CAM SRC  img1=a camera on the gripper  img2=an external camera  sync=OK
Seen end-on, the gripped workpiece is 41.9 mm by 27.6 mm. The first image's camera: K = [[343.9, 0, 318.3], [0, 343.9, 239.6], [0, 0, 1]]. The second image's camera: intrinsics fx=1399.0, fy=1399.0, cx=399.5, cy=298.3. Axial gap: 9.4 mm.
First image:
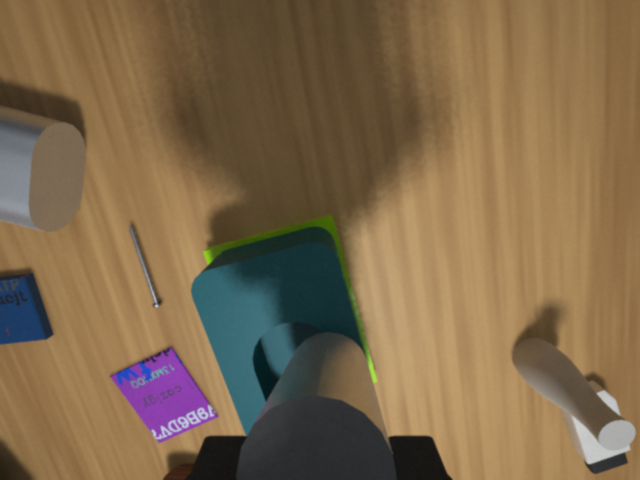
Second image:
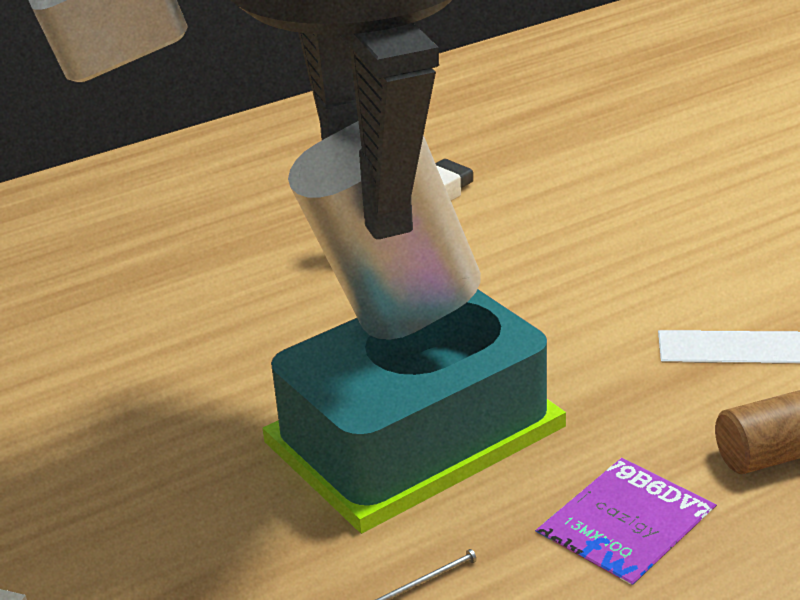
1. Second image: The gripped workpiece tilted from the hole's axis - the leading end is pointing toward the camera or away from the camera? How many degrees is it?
10 deg away

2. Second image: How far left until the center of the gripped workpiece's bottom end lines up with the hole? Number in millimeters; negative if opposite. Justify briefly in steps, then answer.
Leading end at (419, 296), hole at (433, 336)
Gap along the axis ≈ 9.4 mm
Pushed straight in, it lands at (421, 320)
Its miss has a component of 11.5 px left
Scale that way ≈ 3.12 px/mm
Offset = 11.5 / 3.12 = 3.7 mm
Answer: -3.7

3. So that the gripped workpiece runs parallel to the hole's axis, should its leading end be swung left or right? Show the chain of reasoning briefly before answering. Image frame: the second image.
Leading end at (419, 296)
50 mm back along its center line: (366, 180)
If it were straight, that would be at (411, 156)
The difference has a component of 46.2 px left
At about 3.35 px/mm, that's 46.2 / 3.35 = 13.8 mm
Its rear end leans asin(13.8 / 50) = 16° that way, so its leading end points right
Answer: left

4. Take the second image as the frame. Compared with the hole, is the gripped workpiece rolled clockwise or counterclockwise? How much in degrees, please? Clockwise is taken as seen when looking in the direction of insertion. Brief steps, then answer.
Across its leading end, its midline runs from (363, 327) to (476, 265)
Matched to the hole, that would run from (371, 336) to (467, 257)
So it's rolled about 15° clockwise
Answer: 15 deg clockwise

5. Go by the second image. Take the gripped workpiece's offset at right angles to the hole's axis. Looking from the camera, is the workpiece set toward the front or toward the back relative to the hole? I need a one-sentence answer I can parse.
It is set toward the back.

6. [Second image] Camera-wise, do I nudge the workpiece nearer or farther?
nearer
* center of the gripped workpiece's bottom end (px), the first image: (329, 394)
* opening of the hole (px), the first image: (301, 377)
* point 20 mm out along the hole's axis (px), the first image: (297, 417)
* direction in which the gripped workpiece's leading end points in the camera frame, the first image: [0.07, 0.08, 0.99]
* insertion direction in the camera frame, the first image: [0.00, -0.24, 0.97]
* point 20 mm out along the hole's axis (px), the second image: (430, 283)
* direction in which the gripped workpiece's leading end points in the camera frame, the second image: [0.33, 0.68, 0.65]
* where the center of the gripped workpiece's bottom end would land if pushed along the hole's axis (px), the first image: (328, 377)
